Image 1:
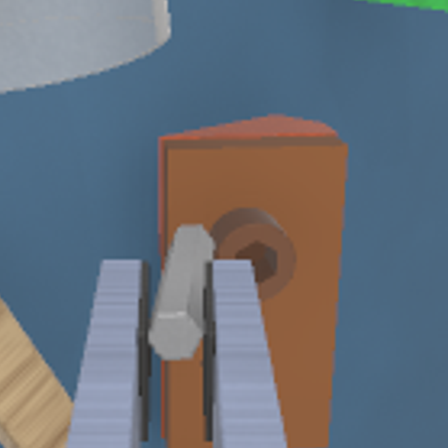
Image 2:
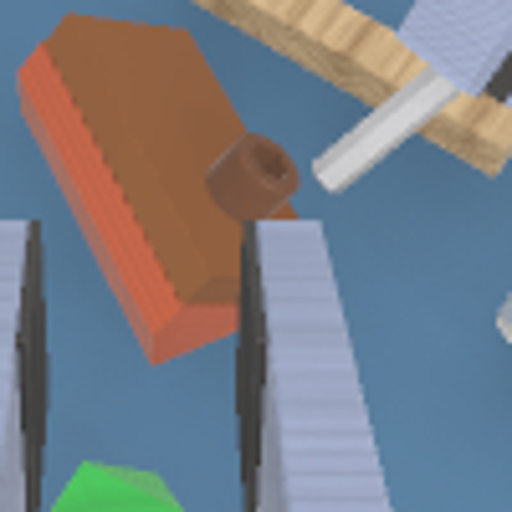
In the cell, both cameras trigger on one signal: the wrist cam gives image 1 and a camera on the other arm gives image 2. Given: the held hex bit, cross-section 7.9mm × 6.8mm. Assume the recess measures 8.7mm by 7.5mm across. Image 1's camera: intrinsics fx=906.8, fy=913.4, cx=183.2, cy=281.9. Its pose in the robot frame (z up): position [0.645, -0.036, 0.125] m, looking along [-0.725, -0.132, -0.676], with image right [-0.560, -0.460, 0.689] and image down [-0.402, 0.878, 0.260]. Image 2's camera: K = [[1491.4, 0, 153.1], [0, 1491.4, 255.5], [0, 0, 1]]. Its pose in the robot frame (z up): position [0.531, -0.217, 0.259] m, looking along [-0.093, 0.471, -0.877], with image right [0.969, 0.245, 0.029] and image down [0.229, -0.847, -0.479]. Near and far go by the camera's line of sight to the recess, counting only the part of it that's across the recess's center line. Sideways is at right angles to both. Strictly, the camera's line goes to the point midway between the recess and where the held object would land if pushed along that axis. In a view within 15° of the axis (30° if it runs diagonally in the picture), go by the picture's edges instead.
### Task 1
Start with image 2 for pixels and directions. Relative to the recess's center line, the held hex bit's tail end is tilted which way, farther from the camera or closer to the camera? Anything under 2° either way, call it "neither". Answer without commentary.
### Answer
Farther
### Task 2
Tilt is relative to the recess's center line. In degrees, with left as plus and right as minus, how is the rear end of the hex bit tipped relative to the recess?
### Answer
-6°
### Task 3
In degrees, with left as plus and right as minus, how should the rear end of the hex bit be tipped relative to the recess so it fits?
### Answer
+6°
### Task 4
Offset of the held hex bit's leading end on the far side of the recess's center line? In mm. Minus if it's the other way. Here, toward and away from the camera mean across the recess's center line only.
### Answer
8.0
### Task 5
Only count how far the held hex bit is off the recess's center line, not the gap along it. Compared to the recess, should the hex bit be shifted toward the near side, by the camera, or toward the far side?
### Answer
Toward the near side, 8.0 mm.
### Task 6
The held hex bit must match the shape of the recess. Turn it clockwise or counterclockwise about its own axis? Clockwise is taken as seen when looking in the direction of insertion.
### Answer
Counterclockwise
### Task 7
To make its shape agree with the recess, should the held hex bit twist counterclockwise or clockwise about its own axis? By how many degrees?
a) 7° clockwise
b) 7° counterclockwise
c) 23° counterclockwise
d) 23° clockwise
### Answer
c
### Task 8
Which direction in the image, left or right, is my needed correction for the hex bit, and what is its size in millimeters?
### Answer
Left, 9.6 mm
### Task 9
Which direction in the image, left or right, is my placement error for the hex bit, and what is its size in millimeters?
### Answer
Right, 9.6 mm
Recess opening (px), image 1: (256,263)
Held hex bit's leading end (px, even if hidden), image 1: (191,243)
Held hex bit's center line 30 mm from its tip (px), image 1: (179,310)
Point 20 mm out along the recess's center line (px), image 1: (282,306)
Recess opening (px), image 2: (270,161)
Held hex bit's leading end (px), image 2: (324,179)
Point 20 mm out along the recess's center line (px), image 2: (337,90)
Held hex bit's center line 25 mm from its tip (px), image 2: (424,96)
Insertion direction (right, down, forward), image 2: [-0.56, 0.60, 0.58]
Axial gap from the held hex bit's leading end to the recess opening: 0.8 mm
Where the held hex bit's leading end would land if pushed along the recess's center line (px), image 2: (321,182)
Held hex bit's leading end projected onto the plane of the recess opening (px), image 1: (191,242)
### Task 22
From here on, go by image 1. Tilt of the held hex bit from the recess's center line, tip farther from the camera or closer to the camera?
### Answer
Farther
